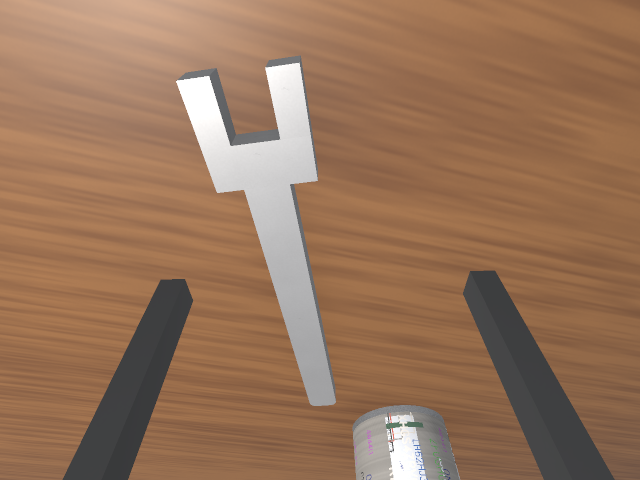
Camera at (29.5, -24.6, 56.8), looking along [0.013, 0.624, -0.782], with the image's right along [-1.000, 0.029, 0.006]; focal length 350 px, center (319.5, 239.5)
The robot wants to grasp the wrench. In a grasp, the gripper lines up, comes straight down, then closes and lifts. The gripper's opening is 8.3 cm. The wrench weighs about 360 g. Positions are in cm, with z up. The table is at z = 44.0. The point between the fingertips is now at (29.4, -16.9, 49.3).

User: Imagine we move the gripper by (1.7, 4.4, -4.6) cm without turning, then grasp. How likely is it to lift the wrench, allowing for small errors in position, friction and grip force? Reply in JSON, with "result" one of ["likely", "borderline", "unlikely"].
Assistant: {"result": "borderline"}

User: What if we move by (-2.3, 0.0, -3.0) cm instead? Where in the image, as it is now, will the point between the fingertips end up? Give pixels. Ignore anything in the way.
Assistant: (388, 222)

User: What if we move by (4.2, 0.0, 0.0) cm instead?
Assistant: (188, 286)

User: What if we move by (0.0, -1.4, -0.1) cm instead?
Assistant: (325, 245)
